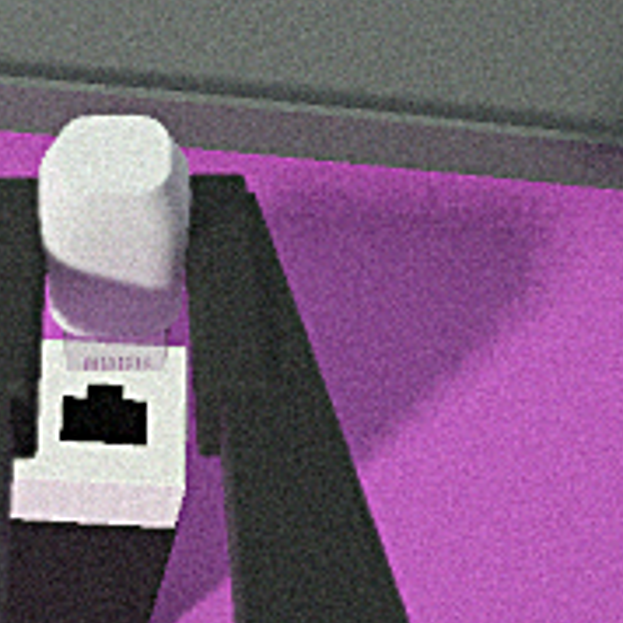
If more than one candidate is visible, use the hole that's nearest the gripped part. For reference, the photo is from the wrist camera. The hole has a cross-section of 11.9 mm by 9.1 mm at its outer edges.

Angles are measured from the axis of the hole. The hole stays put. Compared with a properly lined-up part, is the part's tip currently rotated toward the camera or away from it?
The tip is rotated 4° away from the camera.
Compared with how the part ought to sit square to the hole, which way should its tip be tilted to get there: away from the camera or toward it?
Toward it
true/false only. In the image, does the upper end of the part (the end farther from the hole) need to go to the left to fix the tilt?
false
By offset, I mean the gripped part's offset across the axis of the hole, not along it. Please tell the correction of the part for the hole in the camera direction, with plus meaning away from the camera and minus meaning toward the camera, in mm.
+4.1 mm
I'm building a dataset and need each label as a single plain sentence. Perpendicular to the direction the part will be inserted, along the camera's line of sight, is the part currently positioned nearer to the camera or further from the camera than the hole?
It is positioned nearer to the camera.
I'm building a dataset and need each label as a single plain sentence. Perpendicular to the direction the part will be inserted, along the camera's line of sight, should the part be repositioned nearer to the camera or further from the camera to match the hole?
It should be repositioned further from the camera.
